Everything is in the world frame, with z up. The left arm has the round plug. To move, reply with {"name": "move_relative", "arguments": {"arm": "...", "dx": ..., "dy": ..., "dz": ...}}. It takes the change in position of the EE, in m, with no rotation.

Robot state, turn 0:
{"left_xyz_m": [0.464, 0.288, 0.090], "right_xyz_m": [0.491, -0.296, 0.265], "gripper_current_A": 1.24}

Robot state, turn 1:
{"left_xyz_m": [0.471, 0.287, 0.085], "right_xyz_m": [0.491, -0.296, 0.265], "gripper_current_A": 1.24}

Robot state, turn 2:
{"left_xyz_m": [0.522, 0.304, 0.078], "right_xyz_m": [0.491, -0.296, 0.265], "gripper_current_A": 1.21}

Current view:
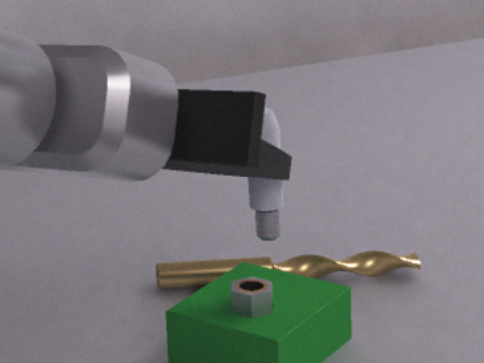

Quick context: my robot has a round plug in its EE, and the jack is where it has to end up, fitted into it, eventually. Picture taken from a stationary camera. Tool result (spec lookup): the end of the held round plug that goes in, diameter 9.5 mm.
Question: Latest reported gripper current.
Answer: 1.21 A
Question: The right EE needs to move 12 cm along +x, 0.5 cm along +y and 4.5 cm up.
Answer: {"name": "move_relative", "arguments": {"arm": "right", "dx": 0.120, "dy": 0.005, "dz": 0.045}}
